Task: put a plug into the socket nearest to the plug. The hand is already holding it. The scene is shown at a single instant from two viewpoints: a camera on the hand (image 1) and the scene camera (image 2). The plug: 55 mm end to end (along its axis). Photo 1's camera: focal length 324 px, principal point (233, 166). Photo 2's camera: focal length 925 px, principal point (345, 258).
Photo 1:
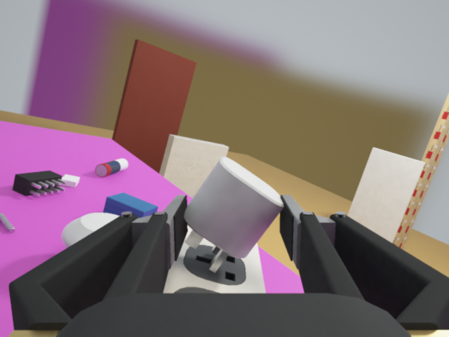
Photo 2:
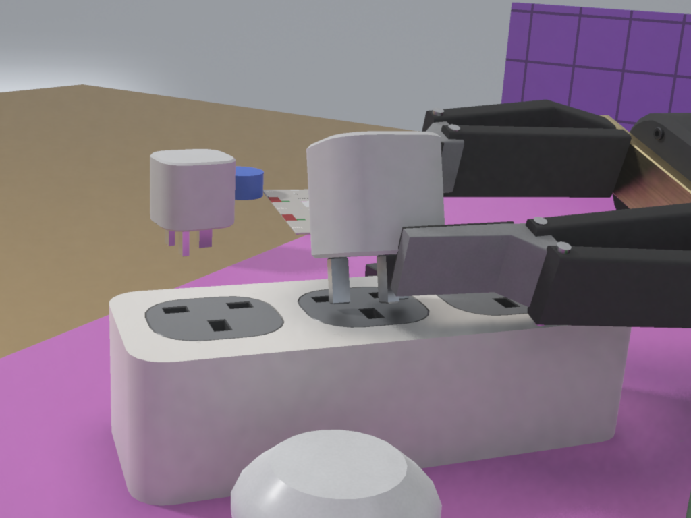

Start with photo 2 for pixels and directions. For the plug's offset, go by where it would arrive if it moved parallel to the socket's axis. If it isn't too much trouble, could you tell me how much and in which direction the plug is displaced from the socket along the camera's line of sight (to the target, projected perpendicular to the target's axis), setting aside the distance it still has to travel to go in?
9.6 mm toward the camera
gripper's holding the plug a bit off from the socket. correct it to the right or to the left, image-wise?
to the left
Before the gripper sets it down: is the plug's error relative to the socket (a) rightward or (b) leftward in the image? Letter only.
a
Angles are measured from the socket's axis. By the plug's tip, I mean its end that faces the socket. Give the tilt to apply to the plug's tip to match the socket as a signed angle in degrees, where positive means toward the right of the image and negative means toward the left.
-6.8°
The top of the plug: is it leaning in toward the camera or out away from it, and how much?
Out away from the camera, 17.0 degrees
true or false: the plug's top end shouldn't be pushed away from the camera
true
